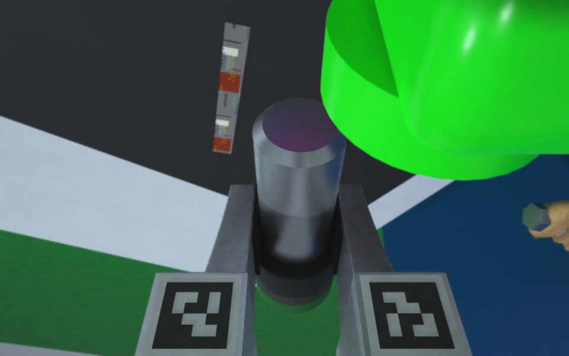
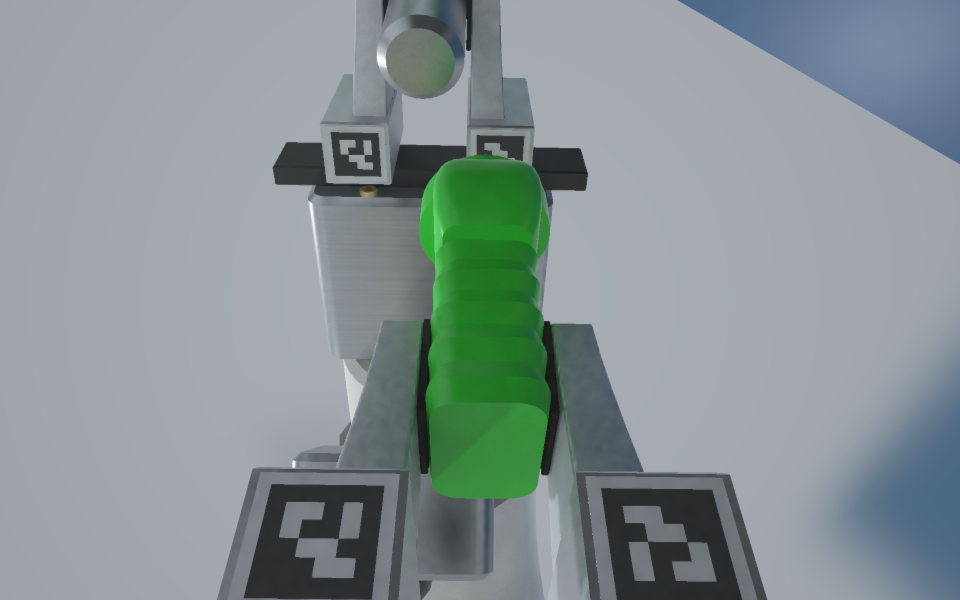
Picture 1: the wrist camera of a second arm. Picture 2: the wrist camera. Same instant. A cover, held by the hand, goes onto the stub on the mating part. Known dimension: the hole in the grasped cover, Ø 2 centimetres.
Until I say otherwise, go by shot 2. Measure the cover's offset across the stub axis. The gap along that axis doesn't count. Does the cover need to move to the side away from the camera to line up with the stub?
No

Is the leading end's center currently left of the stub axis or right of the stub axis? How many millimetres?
14.9 mm right

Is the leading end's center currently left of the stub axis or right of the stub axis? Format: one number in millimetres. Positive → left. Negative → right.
-14.9
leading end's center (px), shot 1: (432, 92)
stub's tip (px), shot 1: (300, 123)
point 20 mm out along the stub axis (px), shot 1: (304, 29)
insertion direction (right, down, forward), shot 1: [0.00, 0.61, 0.79]
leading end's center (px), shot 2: (484, 208)
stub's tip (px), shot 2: (420, 62)
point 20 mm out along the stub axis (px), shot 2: (413, 110)
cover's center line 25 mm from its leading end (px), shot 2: (485, 292)
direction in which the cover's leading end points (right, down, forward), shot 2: [0.00, -0.70, 0.72]
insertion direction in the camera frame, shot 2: [0.00, -0.70, 0.72]
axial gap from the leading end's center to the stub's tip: 24.2 mm
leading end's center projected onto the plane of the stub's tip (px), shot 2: (483, 144)
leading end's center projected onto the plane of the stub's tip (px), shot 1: (388, 208)
